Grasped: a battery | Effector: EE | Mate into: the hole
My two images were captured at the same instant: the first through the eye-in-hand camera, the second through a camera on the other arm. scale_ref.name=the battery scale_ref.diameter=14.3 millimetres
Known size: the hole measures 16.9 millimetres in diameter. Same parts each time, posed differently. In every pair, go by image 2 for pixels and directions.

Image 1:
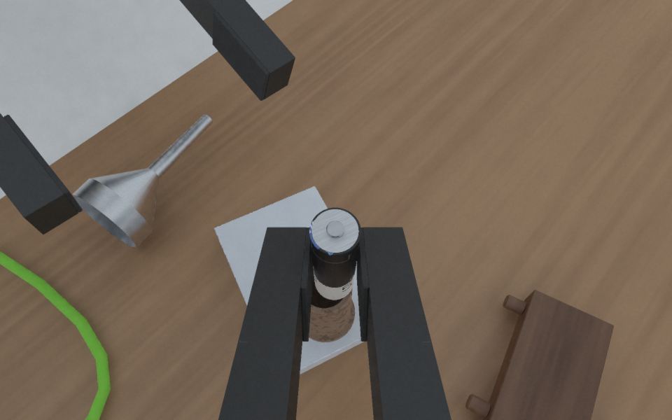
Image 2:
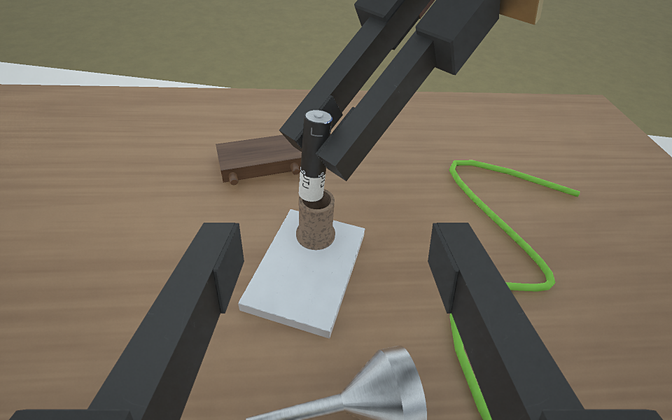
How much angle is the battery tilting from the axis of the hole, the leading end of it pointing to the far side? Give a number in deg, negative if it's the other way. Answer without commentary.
-4
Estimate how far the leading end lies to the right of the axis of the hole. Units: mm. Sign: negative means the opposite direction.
-3
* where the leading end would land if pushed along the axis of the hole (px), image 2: (310, 197)

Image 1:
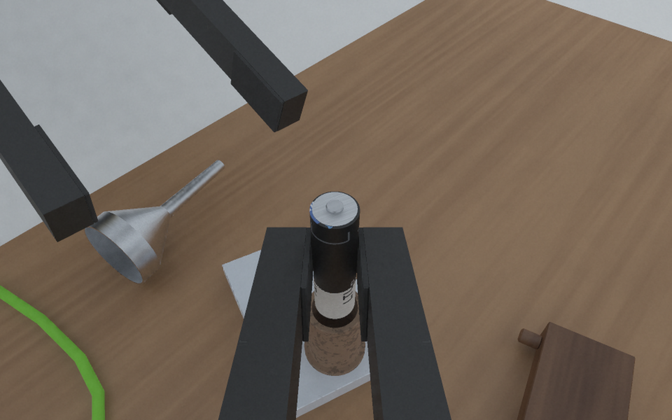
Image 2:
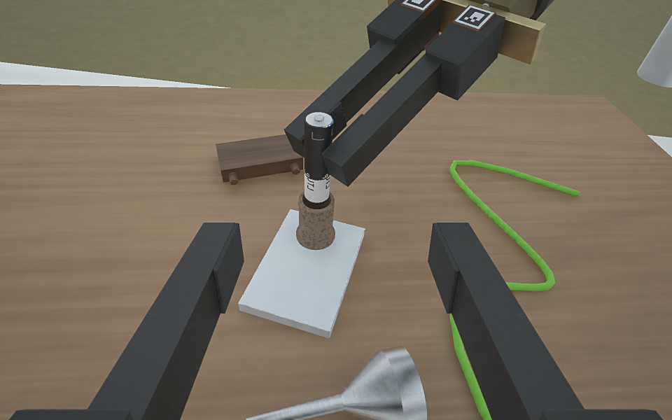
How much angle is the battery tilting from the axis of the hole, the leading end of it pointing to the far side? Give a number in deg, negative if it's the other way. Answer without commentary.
0
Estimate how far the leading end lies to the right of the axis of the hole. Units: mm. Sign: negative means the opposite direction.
0
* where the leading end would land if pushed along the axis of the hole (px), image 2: (316, 199)

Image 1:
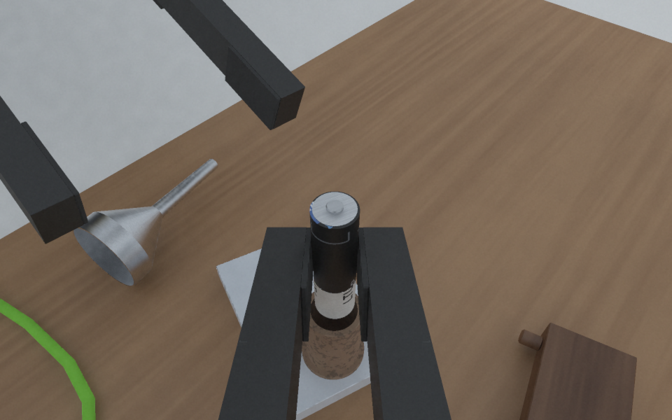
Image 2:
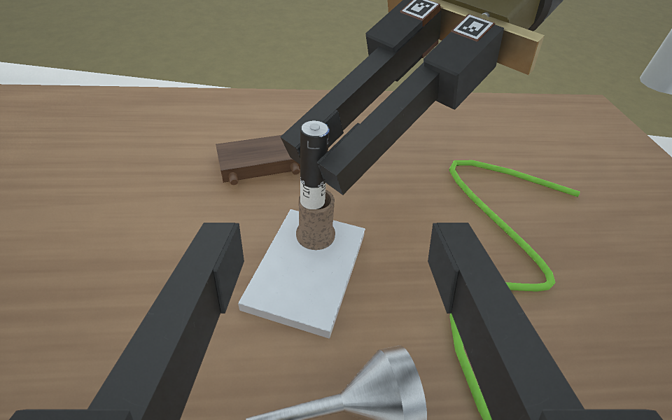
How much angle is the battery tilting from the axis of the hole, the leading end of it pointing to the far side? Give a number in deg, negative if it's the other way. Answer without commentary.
+1
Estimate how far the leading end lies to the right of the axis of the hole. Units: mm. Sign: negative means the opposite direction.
-2
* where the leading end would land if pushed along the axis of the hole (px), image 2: (312, 201)
